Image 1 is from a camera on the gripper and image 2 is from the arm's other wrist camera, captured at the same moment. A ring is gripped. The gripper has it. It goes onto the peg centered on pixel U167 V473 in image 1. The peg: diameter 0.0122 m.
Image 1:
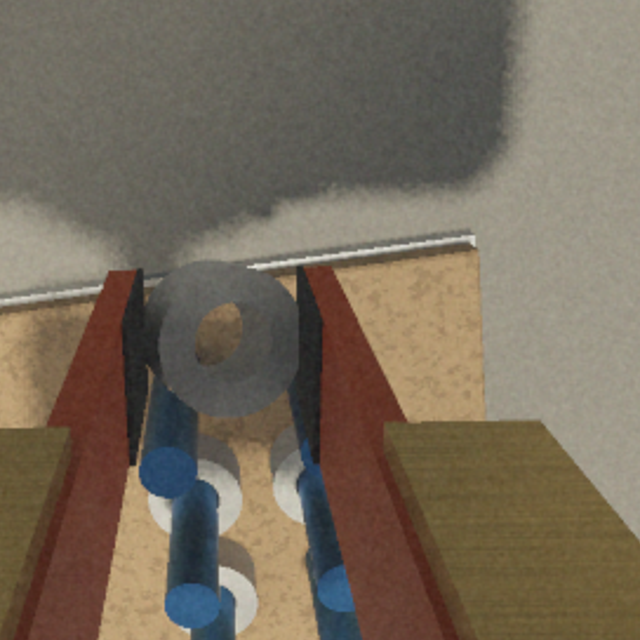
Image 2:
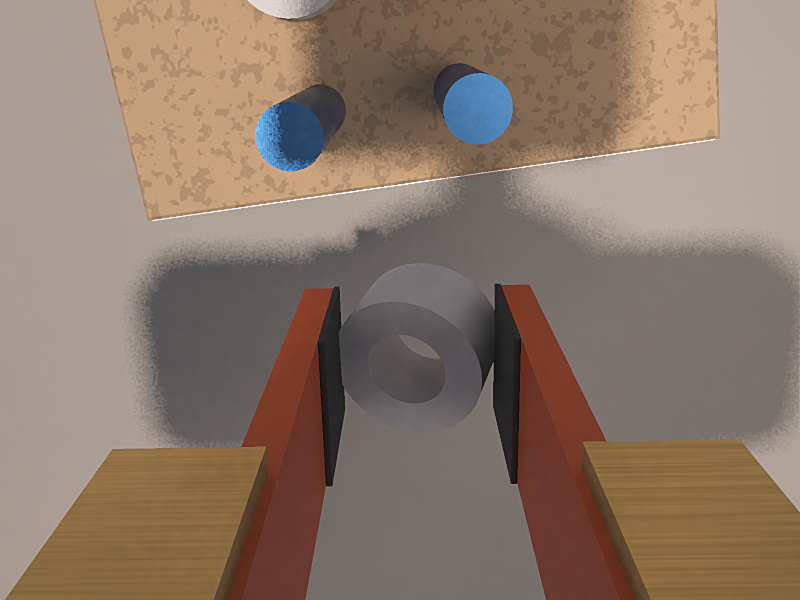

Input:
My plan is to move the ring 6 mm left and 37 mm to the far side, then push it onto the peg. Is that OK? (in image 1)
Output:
No. Swing the ring's rear end 17° left and 13° to the far side, pivoting on its leading end. Then make that move, and push it straight on.
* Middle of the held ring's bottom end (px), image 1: (208, 329)
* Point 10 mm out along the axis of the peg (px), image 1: (165, 500)
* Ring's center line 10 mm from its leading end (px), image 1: (225, 338)
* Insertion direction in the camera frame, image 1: [0.01, -0.31, 0.95]
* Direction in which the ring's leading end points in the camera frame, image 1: [-0.29, -0.10, 0.95]
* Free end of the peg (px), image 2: (477, 109)
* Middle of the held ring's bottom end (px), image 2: (430, 326)
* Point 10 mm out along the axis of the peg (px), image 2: (483, 114)
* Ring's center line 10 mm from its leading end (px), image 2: (413, 356)
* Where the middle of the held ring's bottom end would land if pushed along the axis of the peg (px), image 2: (428, 306)
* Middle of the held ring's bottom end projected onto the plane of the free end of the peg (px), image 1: (208, 307)
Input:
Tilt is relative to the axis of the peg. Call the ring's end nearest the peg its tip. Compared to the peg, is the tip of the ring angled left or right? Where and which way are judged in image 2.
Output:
Right.
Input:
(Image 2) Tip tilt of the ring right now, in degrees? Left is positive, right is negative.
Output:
-18°
